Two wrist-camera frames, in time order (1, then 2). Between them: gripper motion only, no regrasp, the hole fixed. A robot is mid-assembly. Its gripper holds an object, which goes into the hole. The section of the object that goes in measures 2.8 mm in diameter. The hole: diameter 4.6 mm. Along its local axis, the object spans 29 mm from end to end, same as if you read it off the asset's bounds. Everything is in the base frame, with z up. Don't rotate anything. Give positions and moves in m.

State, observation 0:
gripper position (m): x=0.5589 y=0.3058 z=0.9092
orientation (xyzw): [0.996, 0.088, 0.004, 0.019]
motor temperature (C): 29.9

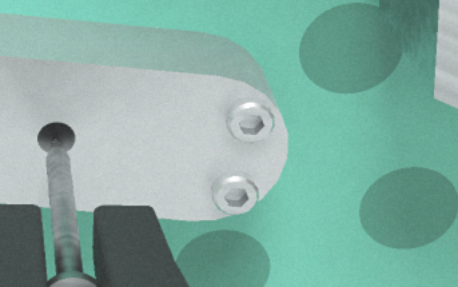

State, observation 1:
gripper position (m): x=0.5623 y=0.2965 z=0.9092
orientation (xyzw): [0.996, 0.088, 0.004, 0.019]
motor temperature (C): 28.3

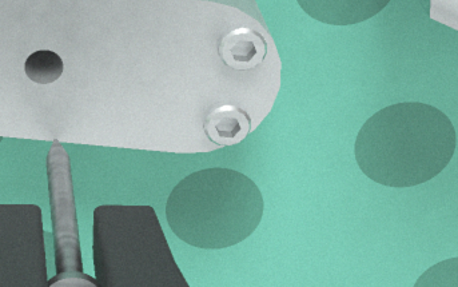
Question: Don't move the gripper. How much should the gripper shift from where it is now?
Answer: x=0.0000 y=0.0000 z=0.0000
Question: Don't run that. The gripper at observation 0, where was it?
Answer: x=0.5589 y=0.3058 z=0.9092
